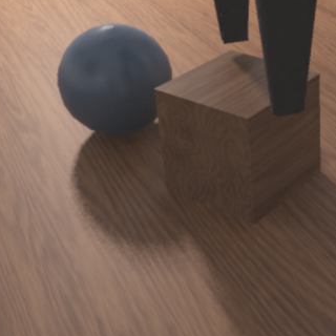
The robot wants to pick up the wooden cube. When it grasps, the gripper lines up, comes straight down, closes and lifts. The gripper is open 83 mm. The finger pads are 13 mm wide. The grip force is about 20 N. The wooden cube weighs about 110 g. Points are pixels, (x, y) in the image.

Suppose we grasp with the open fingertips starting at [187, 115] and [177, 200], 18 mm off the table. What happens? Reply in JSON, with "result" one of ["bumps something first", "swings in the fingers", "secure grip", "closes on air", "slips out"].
{"result": "slips out"}
